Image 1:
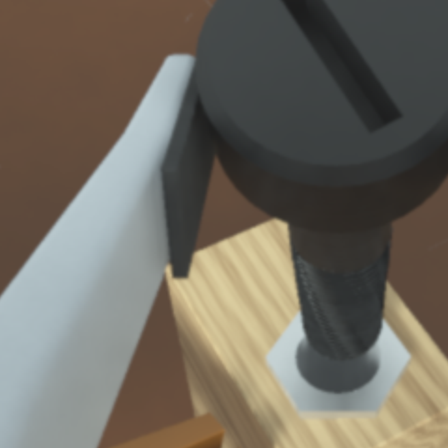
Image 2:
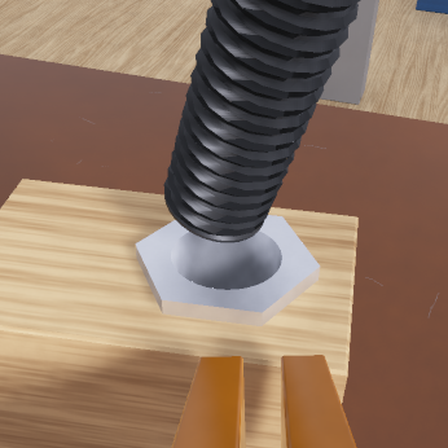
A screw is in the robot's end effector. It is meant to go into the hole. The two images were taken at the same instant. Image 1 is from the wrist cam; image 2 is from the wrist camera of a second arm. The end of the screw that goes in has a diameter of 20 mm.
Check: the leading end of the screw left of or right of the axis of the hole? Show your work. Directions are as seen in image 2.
Tip at (214, 204), hole at (226, 255)
Gap along the axis ≈ 8.8 mm
Pushed straight in, it lands at (214, 244)
Its miss has a component of 12.0 px left
Scale that way ≈ 5.19 px/mm
Offset = 12.0 / 5.19 = 2.3 mm
So: Left

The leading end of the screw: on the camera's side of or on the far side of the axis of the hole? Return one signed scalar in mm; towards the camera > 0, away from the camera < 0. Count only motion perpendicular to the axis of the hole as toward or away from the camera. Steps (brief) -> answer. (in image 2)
Image 2: tip at (214, 204), hole at (226, 255)
Image 1: tip at (342, 322), hole at (338, 356)
Let g be the gap along the axis, d the offset away from image 2's camera, and s the offset to the right in image 2
s ≈ -2.3 mm
In image 2 it looks 9.1 mm out along the axis: 0.82 g + 0.58 d + 0.01 s = 9.1
In image 1 it looks 1.1 mm across the axis (right is positive): 0.77 d + 0.64 s = 1.1
Solving: g = 8.8 mm, d = 3.3 mm
So: -3.3

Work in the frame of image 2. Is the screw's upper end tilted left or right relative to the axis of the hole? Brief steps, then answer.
Tip at (214, 204)
30 mm back along its center line: (264, 60)
If it were straight, that would be at (215, 31)
The difference has a component of 48.6 px right
At about 6.63 px/mm, that's 48.6 / 6.63 = 7.3 mm
Its upper end leans asin(7.3 / 30) = 14° that way, so its tip points left
So: Right

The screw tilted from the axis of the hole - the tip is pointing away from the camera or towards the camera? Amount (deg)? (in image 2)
13° away
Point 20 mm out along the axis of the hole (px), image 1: (337, 308)
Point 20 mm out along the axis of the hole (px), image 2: (228, 157)
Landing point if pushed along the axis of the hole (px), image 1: (342, 343)

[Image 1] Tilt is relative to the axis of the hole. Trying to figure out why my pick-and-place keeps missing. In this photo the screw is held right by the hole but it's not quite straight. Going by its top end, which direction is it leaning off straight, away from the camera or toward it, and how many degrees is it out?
Toward the camera, 19°
